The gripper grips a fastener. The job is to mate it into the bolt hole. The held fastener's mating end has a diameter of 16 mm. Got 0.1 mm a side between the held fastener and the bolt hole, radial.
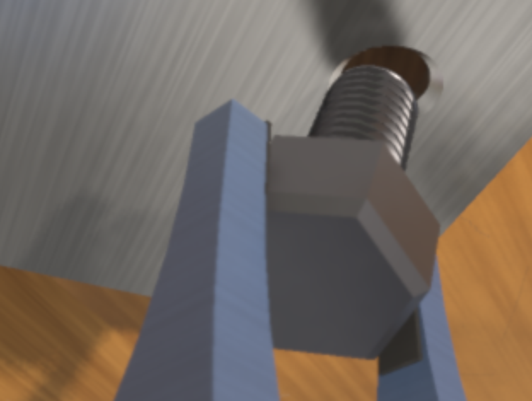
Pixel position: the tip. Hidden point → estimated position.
(371, 105)

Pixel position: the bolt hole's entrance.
(385, 88)

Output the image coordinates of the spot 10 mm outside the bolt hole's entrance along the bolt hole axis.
(390, 130)

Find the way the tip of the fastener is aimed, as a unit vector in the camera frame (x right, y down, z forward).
[0.22, -0.46, 0.86]

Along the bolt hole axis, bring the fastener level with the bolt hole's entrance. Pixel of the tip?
(369, 78)

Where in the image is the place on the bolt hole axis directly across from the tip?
(389, 115)

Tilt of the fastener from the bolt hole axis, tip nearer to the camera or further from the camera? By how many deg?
18 degrees further

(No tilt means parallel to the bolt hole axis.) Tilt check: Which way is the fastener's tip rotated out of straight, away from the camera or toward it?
The tip is rotated 18° away from the camera.

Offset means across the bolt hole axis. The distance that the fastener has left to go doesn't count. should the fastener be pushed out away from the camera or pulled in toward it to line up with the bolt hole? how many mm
pushed out away from the camera, 3 mm

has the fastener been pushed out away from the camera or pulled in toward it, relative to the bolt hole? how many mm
pulled in toward the camera, 3 mm

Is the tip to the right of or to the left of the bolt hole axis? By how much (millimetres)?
3 mm left
